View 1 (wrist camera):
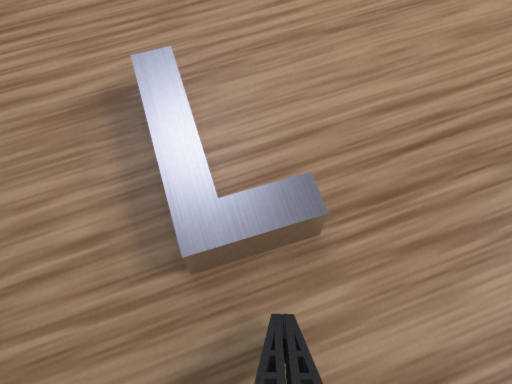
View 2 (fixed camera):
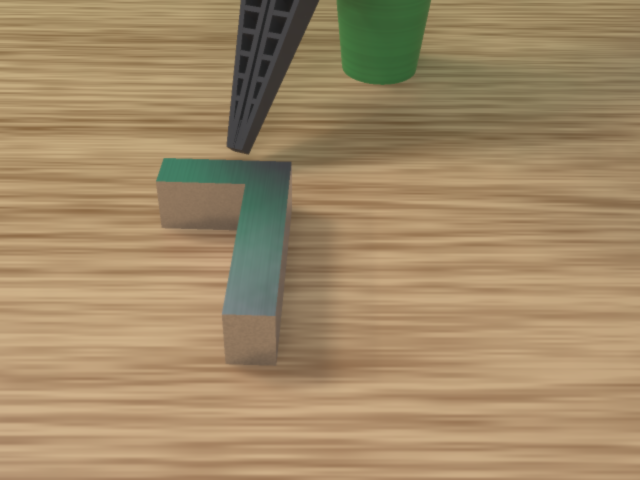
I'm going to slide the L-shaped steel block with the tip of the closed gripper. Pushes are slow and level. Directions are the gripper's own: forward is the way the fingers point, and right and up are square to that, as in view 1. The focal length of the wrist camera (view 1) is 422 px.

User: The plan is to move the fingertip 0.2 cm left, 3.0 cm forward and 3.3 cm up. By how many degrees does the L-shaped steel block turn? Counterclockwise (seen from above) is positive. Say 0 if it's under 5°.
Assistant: 8

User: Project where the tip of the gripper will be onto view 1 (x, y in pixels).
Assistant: (278, 222)

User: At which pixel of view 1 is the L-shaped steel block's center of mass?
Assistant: (204, 170)

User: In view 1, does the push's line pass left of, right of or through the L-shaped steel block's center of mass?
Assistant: Right of it

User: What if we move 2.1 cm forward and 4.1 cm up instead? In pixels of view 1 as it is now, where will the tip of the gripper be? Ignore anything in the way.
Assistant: (283, 213)

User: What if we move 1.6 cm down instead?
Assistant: (280, 357)

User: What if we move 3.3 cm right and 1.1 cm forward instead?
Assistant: (356, 311)
